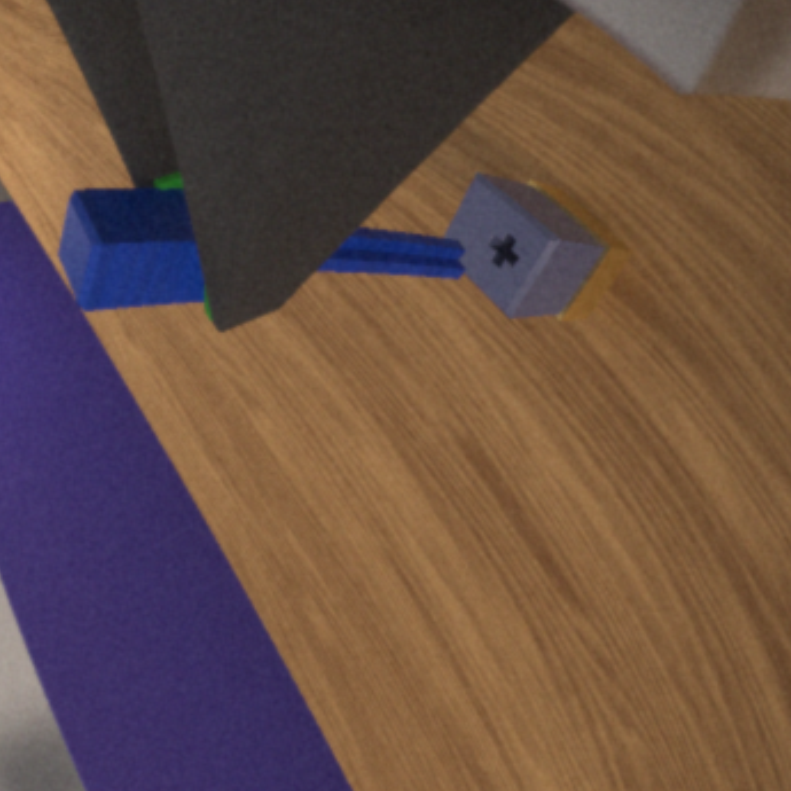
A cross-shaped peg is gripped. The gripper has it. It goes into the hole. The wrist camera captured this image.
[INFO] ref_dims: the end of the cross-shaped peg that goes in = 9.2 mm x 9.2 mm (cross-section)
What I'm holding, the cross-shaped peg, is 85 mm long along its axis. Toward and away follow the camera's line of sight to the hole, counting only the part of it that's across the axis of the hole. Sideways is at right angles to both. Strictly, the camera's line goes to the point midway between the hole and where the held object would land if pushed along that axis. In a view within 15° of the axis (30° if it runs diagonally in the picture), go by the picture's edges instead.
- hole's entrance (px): (503, 250)
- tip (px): (452, 259)
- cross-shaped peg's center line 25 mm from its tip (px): (377, 251)
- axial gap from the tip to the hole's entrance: 29.3 mm
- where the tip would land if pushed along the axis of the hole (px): (514, 262)
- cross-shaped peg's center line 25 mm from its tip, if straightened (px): (378, 258)
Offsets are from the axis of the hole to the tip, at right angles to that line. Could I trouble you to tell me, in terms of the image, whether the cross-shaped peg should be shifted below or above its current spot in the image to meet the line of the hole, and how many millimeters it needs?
Above, 2.9 mm
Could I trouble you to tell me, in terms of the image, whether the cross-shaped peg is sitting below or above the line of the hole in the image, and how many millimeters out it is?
Below, 2.9 mm
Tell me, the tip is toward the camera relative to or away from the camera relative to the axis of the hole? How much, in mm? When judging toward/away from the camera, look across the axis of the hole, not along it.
toward, 3.5 mm
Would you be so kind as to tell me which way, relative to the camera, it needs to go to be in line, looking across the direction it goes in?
Away from the camera
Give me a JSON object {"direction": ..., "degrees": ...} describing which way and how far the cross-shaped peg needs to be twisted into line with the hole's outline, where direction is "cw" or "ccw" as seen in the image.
{"direction": "ccw", "degrees": 9.1}
